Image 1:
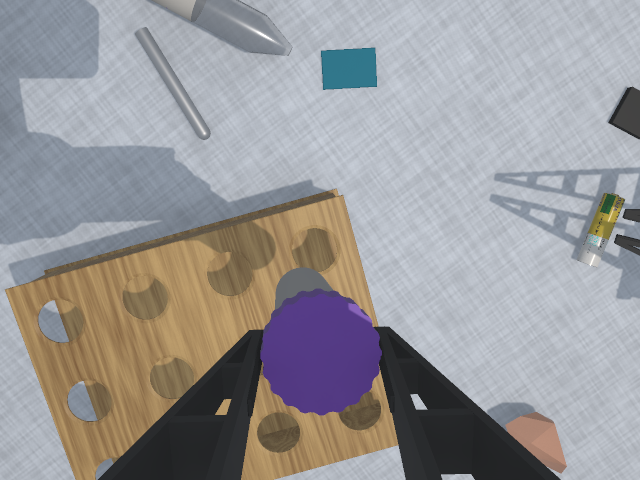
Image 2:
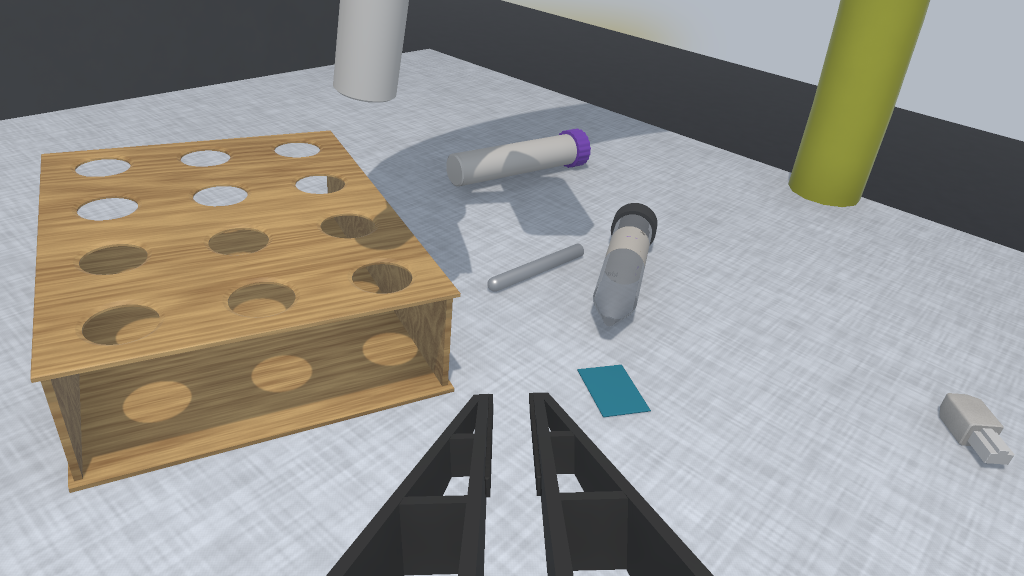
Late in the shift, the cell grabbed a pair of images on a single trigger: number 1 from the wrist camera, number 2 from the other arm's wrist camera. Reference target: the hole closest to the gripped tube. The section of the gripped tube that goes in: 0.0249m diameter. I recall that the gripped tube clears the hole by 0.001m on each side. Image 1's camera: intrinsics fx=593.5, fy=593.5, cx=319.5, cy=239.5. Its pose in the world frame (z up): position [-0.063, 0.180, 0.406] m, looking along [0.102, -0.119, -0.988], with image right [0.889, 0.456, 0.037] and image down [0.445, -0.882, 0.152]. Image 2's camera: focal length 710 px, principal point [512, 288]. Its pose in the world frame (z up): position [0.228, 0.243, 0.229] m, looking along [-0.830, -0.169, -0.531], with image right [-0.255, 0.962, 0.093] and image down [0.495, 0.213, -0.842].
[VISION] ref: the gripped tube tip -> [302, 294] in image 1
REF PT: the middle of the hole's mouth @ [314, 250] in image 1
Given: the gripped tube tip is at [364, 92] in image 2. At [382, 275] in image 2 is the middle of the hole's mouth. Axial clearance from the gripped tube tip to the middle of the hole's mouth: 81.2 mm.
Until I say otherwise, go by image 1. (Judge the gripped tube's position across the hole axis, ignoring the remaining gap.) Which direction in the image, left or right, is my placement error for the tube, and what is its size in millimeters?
Left, 8 mm
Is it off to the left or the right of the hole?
left
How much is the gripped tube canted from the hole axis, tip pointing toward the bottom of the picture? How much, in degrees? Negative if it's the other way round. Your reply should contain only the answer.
7
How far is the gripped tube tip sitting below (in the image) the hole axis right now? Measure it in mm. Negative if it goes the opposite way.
6
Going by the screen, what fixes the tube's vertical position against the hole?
Bring it higher
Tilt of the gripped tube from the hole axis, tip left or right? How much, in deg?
2° left
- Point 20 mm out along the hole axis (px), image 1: [315, 256]
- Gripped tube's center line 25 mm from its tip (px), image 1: [304, 301]
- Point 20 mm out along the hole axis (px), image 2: [382, 236]
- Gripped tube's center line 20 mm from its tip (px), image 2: [370, 41]
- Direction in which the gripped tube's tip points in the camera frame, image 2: [-0.21, 0.82, 0.53]
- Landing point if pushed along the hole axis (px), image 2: [367, 266]
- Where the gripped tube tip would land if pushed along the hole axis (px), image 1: [301, 261]
